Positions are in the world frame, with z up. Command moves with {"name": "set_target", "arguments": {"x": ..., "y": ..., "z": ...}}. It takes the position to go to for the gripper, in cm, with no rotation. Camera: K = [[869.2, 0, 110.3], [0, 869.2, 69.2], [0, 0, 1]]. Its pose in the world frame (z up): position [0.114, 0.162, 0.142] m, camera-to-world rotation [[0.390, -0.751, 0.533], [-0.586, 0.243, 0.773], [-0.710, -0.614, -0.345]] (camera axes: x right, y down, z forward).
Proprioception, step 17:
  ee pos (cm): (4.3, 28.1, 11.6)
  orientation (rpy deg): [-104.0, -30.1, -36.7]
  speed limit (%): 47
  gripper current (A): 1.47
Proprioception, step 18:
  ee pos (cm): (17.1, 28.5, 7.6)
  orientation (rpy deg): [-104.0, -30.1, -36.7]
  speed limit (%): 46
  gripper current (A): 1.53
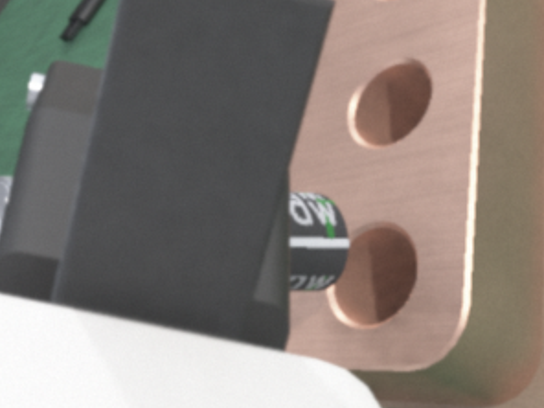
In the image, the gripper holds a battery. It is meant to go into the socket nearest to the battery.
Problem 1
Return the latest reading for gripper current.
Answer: 1.53 A
